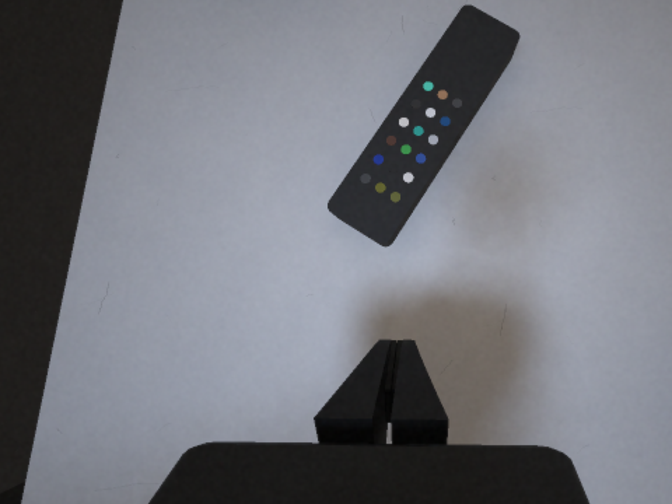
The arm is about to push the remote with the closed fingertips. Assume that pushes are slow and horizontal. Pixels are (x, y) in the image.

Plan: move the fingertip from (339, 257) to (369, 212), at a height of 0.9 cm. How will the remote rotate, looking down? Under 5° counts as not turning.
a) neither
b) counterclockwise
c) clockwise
a
